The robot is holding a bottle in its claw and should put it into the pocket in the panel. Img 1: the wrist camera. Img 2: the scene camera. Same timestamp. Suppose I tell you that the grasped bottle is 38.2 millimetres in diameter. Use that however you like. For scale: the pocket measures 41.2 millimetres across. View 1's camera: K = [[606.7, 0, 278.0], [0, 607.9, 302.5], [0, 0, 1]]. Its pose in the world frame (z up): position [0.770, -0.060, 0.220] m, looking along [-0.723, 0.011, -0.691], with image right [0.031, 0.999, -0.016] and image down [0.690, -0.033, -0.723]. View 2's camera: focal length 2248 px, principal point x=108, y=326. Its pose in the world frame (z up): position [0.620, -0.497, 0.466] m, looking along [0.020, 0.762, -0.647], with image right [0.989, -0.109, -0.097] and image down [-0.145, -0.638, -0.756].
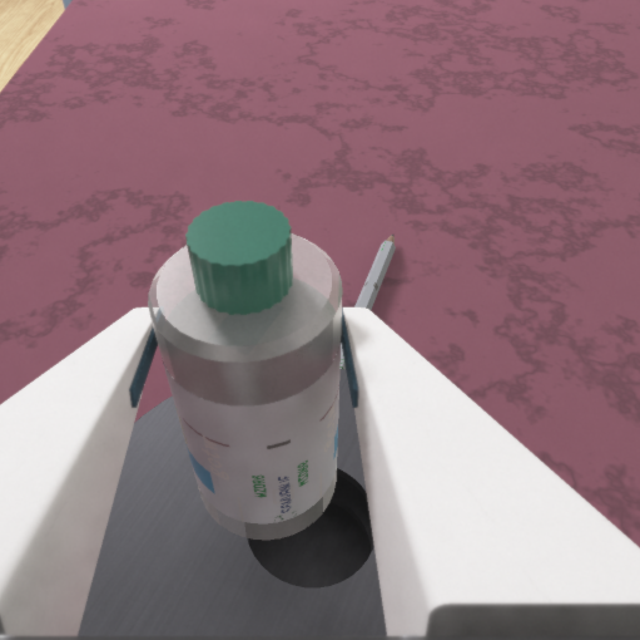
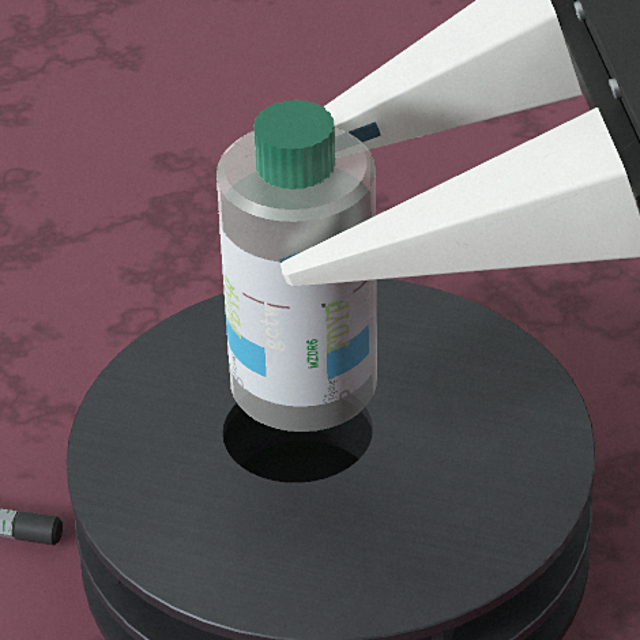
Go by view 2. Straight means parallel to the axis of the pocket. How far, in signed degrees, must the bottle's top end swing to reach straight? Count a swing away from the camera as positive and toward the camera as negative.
+2°
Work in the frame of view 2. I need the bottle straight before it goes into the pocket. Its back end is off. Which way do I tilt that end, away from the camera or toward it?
Away from the camera.
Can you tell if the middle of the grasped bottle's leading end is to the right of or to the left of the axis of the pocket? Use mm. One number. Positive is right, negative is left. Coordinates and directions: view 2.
2.3
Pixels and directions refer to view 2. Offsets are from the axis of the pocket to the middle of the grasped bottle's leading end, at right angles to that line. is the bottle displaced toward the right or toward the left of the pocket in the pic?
toward the right
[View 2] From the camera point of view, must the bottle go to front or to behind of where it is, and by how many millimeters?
To behind, 12.5 mm
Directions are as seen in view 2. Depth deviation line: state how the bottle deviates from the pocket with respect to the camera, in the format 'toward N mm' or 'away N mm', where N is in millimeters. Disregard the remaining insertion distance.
toward 12.5 mm
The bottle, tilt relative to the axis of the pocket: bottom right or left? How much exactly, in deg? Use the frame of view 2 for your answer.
left, 1°
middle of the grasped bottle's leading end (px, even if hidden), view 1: x=267, y=476
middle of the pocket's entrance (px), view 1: x=310, y=520
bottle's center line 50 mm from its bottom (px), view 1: x=253, y=360
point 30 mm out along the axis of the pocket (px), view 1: x=313, y=468
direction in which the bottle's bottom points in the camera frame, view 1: [0.05, 0.72, 0.70]
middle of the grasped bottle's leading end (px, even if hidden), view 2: x=303, y=385
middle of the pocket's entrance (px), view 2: x=297, y=430
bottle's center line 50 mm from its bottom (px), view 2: x=298, y=239
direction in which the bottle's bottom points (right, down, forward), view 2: [0.08, 0.74, 0.67]
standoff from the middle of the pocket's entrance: 27.8 mm
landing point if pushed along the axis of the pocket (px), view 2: x=307, y=461
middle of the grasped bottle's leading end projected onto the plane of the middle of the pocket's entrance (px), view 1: x=270, y=523
